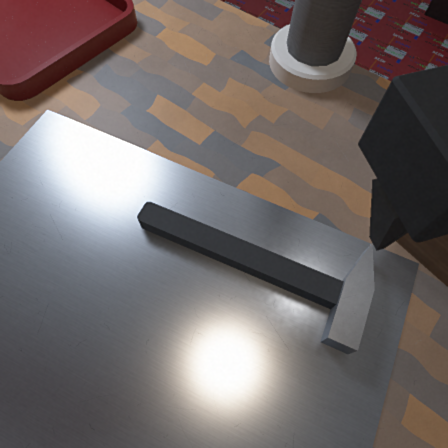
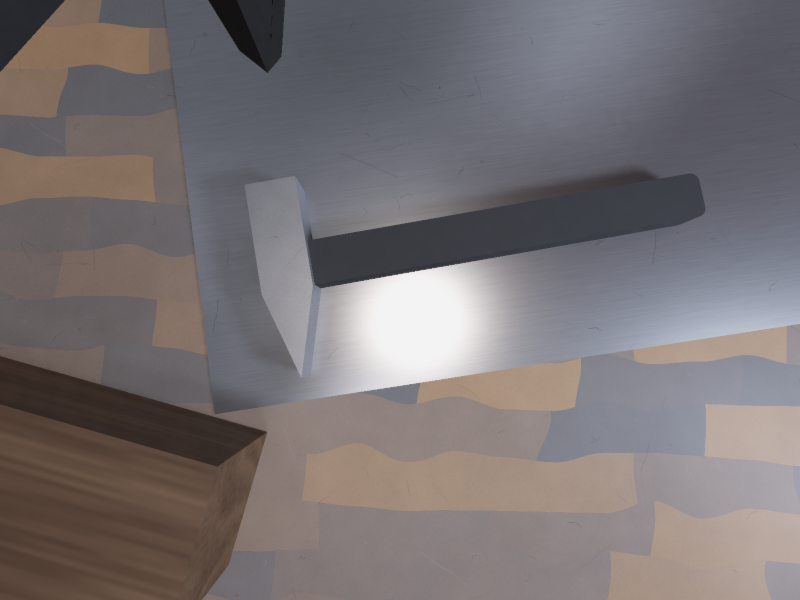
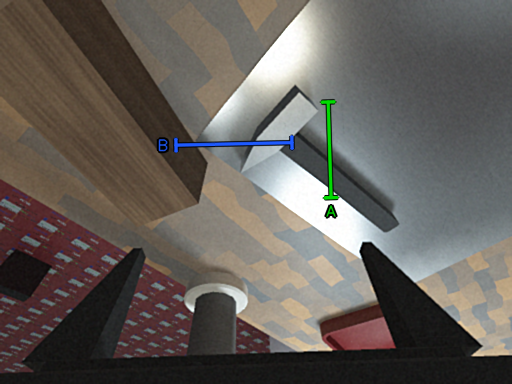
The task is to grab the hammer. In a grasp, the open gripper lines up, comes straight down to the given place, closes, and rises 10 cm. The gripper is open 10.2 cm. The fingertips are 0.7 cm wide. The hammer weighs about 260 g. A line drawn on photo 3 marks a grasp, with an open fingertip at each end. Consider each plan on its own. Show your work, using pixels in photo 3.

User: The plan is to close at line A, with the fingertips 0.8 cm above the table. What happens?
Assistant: Open fingertips: (328, 102) and (331, 197)
Way in: clear.
The fingers overlap it by 0.8 cm from their tips.
Width at the pads: 3.2 cm
Once gripped, the pads press on it about 20° from head-on.
Weight: about 260 g
Center of mass: (286, 136), 6.5 cm horizontally from the middle of where it's gripped
That's more twist than the pads can resist.
Answer: It swings in the fingers, since they grip too far from its center of mass.

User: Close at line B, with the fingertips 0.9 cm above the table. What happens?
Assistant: Open fingertips: (176, 145) and (291, 142)
Way in: a finger hits the block at (159, 174).
Answer: A finger hits the block on the way in.
